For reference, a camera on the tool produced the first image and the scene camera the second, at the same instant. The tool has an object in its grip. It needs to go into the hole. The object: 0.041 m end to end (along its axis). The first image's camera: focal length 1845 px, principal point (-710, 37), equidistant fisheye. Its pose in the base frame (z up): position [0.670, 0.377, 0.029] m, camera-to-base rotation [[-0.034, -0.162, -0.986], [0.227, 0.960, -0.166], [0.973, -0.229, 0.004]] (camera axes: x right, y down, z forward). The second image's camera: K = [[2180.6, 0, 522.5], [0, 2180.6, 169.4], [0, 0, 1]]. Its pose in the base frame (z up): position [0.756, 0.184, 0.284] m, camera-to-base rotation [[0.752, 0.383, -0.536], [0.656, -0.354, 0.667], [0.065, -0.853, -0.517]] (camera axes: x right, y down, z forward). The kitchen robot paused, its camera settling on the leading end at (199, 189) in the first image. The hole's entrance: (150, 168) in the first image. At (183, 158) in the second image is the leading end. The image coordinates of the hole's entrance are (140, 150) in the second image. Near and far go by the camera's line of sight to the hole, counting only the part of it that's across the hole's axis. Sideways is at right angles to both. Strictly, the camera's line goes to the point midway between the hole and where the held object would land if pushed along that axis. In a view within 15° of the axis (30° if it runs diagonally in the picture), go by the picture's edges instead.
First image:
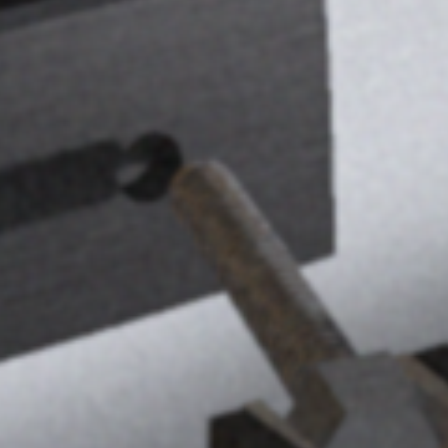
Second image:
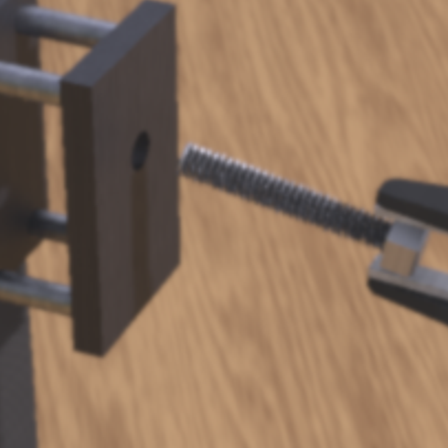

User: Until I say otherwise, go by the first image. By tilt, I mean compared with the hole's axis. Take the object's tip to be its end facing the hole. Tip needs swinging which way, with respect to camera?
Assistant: Toward the camera.
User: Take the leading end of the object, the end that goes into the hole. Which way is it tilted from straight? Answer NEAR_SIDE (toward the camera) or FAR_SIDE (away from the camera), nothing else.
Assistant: FAR_SIDE
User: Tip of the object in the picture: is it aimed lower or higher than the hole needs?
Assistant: higher
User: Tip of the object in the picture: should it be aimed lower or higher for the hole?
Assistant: lower
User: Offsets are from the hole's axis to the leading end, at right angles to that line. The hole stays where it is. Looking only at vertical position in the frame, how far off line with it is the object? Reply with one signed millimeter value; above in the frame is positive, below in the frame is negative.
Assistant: +0.8 mm
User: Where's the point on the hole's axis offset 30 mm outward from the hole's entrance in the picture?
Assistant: (336, 290)
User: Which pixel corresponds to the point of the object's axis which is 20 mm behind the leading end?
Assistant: (276, 303)
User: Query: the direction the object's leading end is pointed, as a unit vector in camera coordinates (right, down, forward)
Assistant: [0.14, -0.35, 0.93]
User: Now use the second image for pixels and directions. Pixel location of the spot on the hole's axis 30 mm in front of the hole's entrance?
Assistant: (313, 189)
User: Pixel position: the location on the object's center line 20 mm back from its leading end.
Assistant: (299, 202)
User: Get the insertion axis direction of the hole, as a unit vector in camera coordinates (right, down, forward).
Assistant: [-0.95, -0.21, 0.22]
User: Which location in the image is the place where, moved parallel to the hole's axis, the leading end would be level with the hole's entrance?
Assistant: (139, 148)
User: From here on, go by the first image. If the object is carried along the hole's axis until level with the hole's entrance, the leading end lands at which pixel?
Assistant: (156, 161)
